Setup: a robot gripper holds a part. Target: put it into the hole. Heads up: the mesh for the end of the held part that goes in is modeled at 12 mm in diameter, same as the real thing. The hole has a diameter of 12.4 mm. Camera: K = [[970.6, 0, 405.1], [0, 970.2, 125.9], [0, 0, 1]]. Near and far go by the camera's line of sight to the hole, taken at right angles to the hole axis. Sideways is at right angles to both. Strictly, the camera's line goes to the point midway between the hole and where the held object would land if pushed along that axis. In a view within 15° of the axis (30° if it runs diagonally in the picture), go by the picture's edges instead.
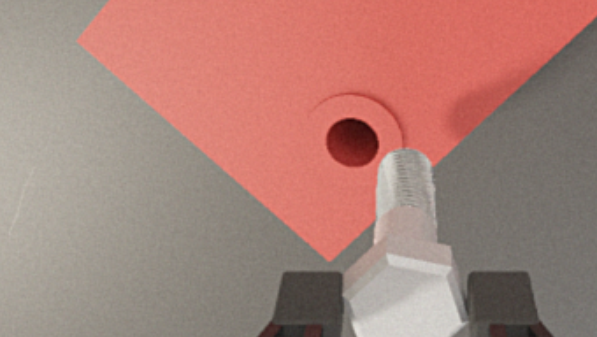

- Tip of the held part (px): (405, 171)
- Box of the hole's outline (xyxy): [325, 117, 379, 167]
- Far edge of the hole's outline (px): (343, 165)
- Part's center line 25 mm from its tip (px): (405, 228)
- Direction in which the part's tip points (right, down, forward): [0.00, -0.39, 0.92]
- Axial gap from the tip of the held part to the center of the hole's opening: 11.5 mm
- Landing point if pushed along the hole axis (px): (412, 150)
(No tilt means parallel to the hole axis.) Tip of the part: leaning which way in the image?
Left
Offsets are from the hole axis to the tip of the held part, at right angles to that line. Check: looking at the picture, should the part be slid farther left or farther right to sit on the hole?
Farther left
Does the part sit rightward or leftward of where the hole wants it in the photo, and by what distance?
Rightward, 13.2 mm
